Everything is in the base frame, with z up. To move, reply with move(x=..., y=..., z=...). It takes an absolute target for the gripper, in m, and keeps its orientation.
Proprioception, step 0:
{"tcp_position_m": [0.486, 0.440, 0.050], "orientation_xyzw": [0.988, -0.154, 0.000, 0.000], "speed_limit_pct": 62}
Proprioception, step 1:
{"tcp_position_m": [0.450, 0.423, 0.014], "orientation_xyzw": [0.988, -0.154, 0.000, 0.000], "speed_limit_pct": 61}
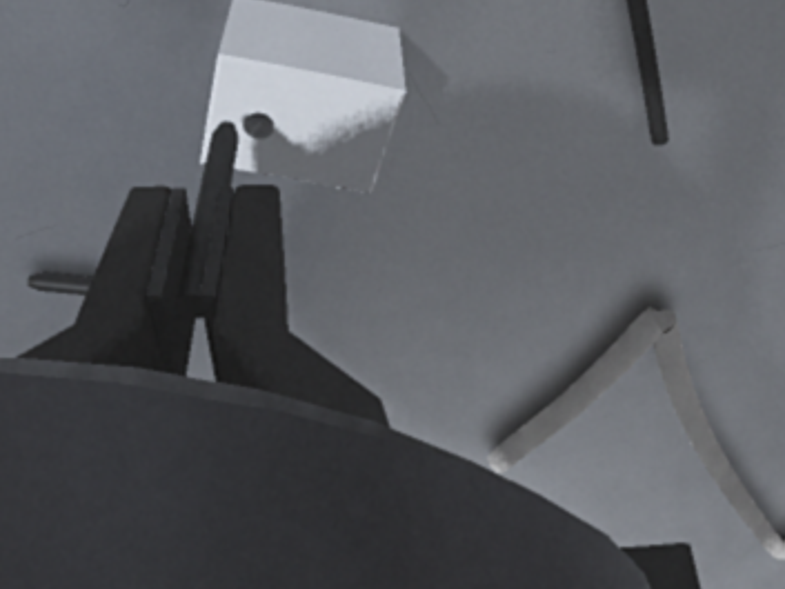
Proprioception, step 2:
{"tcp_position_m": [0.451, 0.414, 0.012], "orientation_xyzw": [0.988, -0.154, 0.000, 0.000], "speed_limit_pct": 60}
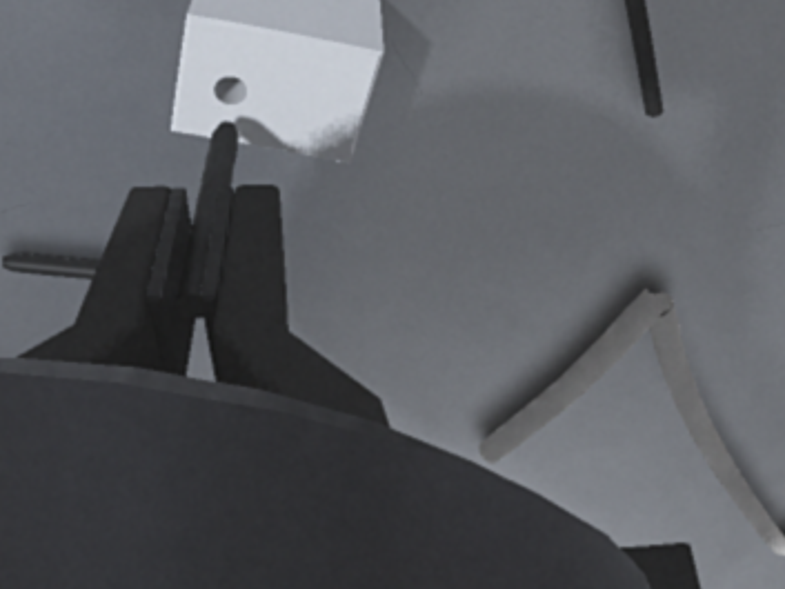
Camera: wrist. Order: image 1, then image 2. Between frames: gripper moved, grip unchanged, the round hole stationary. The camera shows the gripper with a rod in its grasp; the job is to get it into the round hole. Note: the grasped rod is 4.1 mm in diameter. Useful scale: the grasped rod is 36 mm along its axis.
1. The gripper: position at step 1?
[0.450, 0.423, 0.014]
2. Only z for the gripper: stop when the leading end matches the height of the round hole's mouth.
move(x=0.451, y=0.414, z=0.008)
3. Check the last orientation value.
[0.988, -0.154, 0.000, 0.000]
